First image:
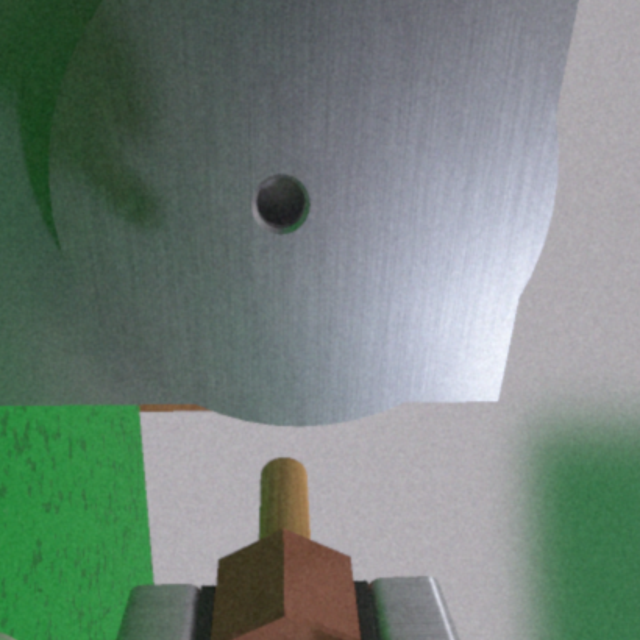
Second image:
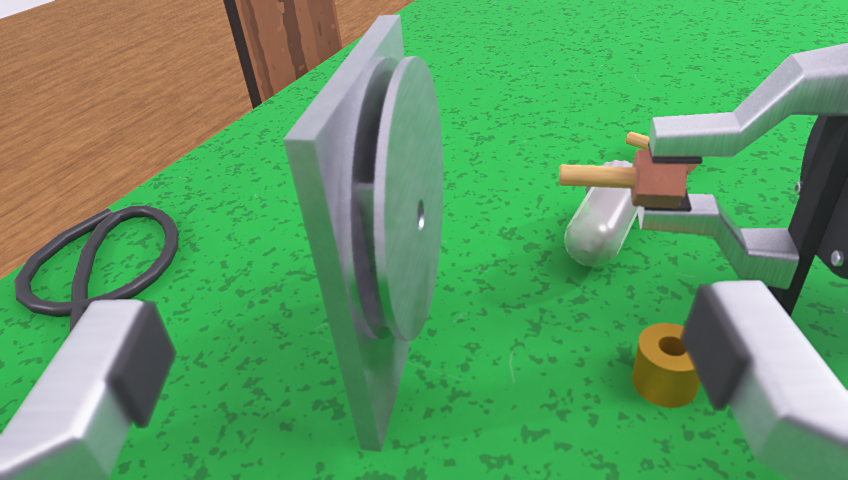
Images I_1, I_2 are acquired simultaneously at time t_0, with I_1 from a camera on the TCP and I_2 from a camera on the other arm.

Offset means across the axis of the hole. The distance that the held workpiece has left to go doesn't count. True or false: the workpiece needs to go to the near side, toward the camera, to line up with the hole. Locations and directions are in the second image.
True
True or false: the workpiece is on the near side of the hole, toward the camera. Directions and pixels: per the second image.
False
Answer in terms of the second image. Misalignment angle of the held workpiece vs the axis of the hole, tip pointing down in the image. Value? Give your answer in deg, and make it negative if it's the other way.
-1
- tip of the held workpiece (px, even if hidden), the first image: (283, 474)
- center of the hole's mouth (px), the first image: (280, 205)
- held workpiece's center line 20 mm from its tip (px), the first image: (284, 557)
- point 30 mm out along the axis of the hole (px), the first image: (284, 268)
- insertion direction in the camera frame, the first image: [-0.02, -0.63, 0.78]
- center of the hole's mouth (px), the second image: (420, 214)
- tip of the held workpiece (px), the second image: (559, 175)
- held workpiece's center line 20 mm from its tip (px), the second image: (618, 177)
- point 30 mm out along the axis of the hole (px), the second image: (512, 217)
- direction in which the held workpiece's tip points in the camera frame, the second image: [-0.98, -0.06, 0.20]
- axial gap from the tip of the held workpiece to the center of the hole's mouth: 44.7 mm
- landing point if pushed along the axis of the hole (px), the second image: (434, 172)
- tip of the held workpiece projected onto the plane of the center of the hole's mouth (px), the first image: (279, 345)
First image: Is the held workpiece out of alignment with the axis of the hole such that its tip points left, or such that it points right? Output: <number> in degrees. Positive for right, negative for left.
+1
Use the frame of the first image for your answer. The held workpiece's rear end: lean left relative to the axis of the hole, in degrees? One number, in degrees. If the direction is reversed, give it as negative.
+1
